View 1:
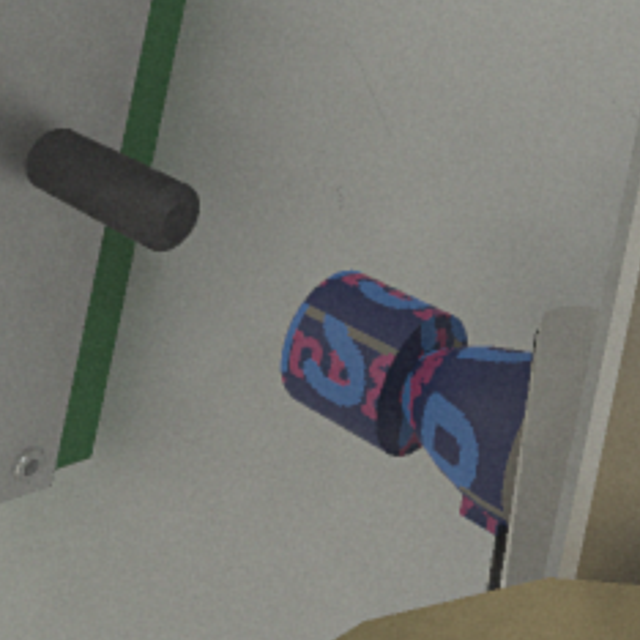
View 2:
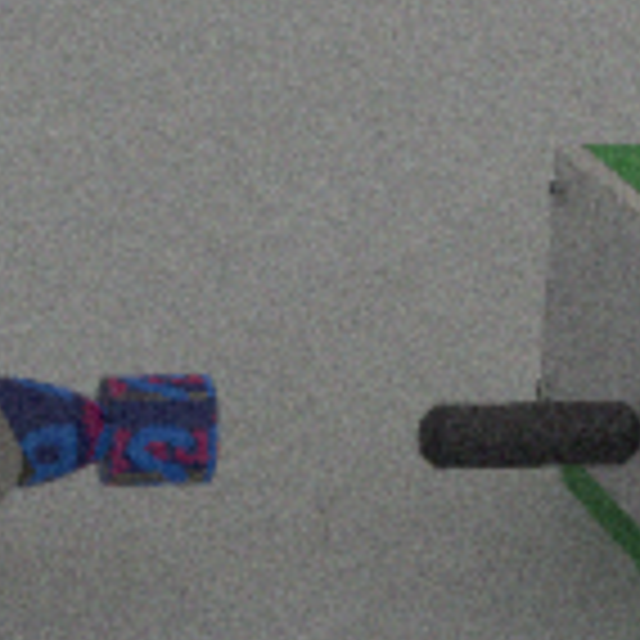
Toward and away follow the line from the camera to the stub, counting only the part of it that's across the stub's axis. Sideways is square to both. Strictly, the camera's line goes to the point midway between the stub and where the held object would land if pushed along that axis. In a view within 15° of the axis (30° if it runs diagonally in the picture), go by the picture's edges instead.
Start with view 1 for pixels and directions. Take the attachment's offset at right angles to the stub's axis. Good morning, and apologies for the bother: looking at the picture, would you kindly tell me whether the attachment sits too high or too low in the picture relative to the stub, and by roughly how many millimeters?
Too low, by 3.5 mm
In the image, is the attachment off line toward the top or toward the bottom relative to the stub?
Toward the bottom
